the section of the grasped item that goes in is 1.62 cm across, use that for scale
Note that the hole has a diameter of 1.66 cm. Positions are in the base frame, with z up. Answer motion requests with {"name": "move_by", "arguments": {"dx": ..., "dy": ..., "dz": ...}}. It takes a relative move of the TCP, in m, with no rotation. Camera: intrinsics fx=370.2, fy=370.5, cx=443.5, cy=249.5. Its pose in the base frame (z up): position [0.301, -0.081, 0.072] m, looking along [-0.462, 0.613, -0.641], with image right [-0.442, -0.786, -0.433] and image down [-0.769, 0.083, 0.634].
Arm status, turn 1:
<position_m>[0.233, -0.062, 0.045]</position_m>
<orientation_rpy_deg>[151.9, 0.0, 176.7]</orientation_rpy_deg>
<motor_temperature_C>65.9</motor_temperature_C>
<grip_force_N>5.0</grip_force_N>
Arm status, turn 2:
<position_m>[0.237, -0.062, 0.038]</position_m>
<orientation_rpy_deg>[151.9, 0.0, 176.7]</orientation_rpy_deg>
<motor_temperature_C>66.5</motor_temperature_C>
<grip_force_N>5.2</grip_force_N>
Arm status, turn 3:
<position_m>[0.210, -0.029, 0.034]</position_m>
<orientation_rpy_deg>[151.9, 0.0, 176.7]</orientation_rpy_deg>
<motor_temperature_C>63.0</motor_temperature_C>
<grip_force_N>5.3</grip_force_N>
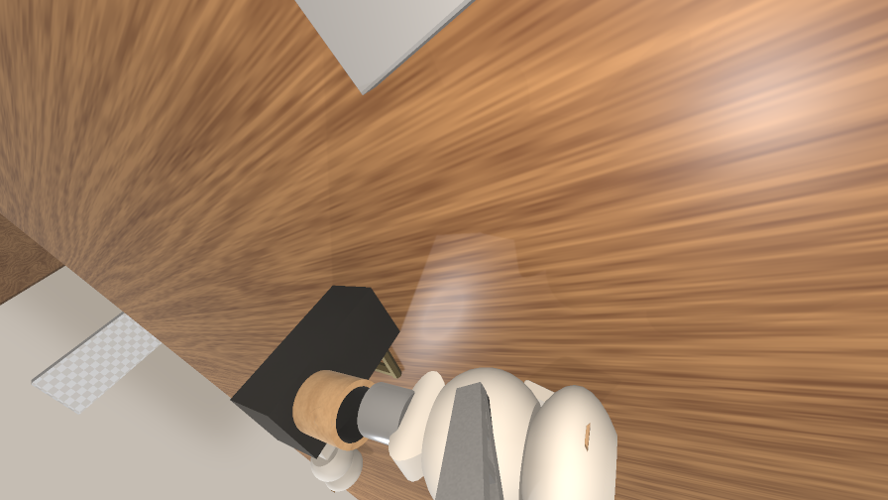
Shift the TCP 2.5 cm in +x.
{"name": "move_by", "arguments": {"dx": 0.025, "dy": 0.000, "dz": 0.000}}

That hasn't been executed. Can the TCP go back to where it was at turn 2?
{"name": "move_by", "arguments": {"dx": 0.027, "dy": -0.033, "dz": 0.004}}

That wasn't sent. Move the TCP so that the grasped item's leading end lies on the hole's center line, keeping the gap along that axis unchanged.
{"name": "move_by", "arguments": {"dx": 0.000, "dy": 0.000, "dz": 0.003}}
